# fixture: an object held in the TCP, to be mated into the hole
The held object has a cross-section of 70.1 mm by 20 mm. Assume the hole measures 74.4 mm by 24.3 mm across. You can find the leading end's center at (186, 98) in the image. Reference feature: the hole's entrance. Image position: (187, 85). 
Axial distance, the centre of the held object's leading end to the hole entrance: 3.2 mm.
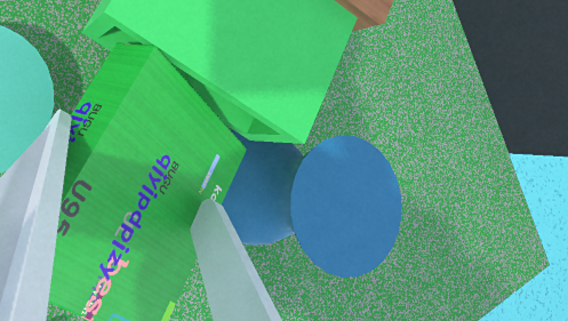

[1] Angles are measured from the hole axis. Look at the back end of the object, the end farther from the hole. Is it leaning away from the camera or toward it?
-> Toward it

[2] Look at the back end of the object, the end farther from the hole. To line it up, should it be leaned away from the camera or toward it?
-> Away

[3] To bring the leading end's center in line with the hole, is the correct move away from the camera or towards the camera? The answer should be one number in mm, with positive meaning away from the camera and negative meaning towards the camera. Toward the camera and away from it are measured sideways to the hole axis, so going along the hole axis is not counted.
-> -5.6

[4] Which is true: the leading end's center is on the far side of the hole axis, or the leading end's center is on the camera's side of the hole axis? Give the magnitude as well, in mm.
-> Far side, 5.6 mm

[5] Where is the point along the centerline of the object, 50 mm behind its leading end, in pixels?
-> (123, 217)

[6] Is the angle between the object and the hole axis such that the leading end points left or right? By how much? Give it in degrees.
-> Right, 1°

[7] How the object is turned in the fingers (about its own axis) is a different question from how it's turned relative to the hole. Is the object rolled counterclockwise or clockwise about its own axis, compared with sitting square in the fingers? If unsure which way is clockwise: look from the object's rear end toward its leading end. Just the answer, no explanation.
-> Clockwise

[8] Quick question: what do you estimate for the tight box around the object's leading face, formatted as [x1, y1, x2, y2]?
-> [119, 42, 245, 147]

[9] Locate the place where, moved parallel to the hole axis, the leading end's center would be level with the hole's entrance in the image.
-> (190, 91)

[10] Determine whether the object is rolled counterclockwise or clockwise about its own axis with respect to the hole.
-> Clockwise

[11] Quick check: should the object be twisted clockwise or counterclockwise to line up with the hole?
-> counterclockwise
